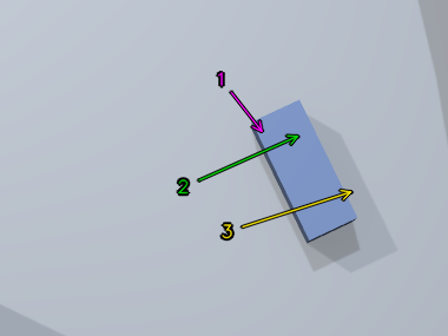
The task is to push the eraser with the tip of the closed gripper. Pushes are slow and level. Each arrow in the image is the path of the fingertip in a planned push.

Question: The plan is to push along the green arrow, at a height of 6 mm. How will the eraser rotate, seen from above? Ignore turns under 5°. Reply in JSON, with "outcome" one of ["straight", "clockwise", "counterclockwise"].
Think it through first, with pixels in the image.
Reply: The push goes from (198, 180) to (297, 136).
In the image, it goes mostly right.
The center of mass is at (303, 172).
The push's line passes above the center of mass.
Pushing right, above the center of mass, turns it clockwise.
Answer: {"outcome": "clockwise"}
